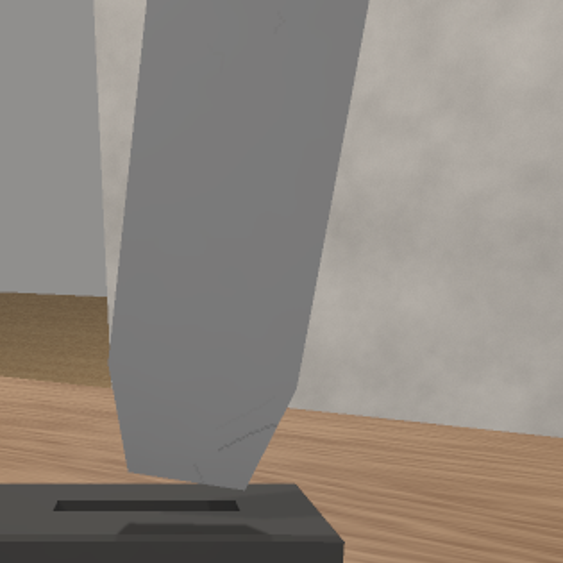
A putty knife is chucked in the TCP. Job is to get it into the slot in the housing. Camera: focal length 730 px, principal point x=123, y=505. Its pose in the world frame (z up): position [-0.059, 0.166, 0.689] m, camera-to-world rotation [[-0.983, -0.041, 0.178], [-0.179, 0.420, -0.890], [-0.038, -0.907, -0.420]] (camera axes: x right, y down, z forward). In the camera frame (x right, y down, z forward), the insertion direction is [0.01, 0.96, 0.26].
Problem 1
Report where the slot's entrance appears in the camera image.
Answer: x=146, y=505

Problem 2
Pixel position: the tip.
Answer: x=186, y=479

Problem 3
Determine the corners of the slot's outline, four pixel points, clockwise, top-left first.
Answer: x=57, y=500, x=235, y=500, x=240, y=511, x=52, y=511

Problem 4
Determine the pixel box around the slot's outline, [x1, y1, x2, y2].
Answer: [52, 500, 240, 511]

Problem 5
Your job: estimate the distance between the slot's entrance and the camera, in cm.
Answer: 6.0 cm

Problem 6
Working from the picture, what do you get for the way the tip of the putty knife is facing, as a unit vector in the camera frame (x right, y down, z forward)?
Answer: [-0.11, 0.94, 0.31]

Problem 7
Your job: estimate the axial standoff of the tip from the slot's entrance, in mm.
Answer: 3.1 mm

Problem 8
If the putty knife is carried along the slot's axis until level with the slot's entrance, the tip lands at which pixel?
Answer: x=185, y=518

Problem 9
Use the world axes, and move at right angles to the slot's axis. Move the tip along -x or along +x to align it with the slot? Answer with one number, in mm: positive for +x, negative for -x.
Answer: +3.6

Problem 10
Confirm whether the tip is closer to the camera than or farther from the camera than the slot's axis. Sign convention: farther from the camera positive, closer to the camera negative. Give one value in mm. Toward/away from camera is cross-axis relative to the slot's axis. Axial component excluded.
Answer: -3.6

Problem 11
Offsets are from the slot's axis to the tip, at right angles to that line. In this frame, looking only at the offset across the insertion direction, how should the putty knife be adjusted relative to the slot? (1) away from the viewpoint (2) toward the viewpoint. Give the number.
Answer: 1

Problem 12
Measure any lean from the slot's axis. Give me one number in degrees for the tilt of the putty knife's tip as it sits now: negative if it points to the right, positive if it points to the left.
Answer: +7°

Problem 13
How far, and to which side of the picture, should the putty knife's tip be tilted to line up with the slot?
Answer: 7° to the right

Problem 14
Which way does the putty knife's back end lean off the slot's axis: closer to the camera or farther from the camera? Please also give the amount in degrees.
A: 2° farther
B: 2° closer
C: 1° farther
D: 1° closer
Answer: B

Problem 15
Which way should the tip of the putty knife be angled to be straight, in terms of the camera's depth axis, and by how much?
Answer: Toward the camera, 2°

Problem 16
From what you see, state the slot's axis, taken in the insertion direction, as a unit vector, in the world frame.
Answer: [0.00, 0.17, -0.99]

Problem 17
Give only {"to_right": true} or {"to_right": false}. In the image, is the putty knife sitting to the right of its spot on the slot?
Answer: {"to_right": true}

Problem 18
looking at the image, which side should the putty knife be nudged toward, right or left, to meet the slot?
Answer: left

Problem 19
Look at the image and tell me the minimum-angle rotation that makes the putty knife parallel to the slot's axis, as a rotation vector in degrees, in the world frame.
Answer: [1, 7, 1]

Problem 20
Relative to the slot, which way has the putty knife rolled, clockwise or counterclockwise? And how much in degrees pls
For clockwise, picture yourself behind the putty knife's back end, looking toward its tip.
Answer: Clockwise, 8°
